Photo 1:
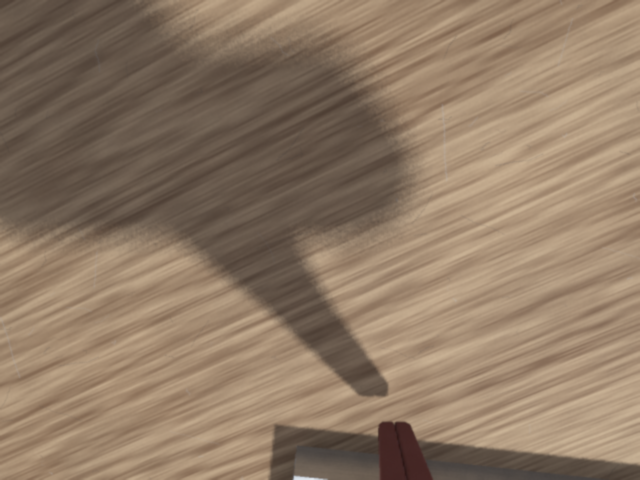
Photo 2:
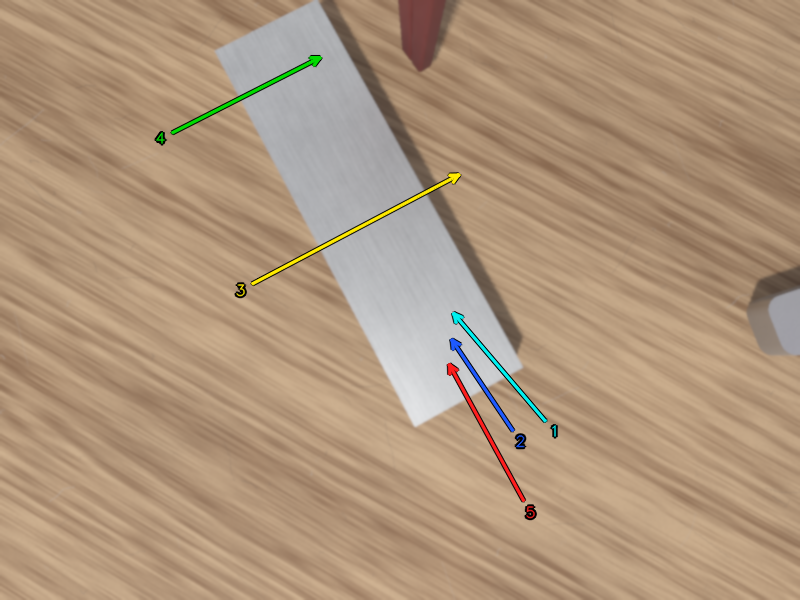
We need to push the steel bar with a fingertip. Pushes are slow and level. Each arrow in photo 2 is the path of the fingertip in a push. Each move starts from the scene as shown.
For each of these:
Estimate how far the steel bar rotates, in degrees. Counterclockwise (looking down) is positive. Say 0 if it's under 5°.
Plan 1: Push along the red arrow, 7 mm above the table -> 0
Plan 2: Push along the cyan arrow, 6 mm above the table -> 0
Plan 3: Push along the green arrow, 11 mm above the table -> -21
